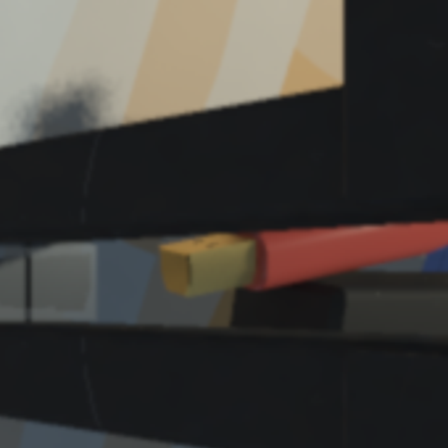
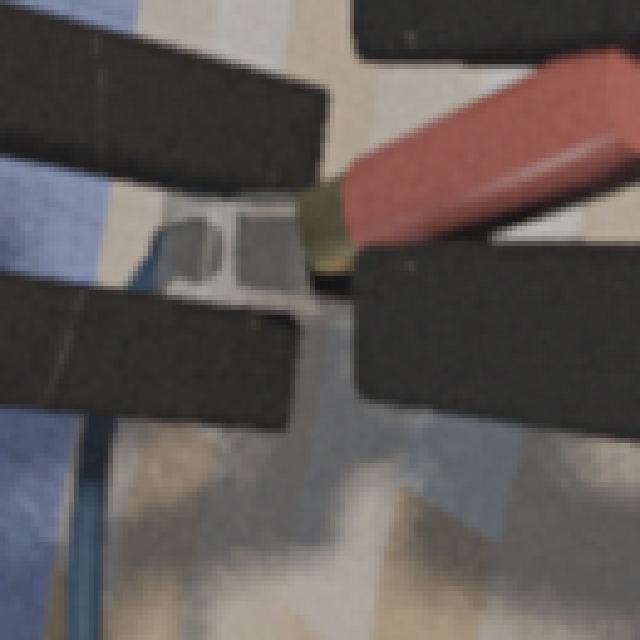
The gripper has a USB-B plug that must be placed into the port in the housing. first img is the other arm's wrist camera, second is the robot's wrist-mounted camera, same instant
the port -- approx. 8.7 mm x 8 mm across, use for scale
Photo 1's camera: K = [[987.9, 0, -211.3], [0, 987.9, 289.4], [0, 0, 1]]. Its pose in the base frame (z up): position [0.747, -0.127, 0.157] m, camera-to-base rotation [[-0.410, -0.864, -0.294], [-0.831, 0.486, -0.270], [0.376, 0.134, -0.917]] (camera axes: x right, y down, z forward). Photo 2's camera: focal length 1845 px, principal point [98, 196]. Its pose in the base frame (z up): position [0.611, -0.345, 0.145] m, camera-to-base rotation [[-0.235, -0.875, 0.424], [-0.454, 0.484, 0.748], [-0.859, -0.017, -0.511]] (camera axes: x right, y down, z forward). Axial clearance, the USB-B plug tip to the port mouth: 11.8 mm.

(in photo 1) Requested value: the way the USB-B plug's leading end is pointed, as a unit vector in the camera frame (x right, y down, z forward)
[-0.97, 0.19, -0.18]
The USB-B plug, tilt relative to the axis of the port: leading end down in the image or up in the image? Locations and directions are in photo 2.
down
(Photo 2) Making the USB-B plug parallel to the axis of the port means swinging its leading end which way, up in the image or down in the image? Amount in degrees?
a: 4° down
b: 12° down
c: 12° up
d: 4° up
c
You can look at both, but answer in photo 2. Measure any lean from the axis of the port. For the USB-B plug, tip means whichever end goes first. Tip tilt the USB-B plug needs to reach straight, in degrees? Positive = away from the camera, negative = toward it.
-14°
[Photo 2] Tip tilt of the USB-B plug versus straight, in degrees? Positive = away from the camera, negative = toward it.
+14°
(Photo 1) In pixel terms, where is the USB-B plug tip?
[174, 272]
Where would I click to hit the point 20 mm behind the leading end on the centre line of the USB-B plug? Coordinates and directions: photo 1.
[284, 249]
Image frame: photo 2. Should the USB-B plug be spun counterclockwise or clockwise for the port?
Clockwise
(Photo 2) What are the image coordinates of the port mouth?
[336, 259]
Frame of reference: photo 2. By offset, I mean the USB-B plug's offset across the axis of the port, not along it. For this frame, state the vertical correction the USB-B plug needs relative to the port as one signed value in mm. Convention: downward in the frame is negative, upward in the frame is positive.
-2.6 mm
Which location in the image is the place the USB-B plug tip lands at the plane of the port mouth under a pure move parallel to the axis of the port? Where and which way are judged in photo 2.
[256, 228]
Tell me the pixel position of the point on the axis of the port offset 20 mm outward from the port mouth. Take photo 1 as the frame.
[159, 283]
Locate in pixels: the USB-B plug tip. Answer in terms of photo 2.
[334, 232]
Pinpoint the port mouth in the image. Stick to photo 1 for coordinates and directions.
[69, 282]
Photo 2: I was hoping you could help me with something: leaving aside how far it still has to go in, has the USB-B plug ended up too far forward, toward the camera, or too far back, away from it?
forward
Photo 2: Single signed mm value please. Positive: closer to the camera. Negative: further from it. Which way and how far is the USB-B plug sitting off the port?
10.8
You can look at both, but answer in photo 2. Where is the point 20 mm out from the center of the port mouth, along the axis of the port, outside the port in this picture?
[476, 268]
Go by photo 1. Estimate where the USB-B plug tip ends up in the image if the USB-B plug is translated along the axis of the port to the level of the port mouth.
[118, 271]
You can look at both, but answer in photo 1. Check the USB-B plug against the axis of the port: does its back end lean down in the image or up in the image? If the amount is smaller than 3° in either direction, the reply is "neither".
up
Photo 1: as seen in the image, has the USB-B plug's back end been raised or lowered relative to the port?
it's been raised.
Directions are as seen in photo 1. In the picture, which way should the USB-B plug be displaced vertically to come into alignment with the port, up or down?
Down
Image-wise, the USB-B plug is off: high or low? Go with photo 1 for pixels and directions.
High
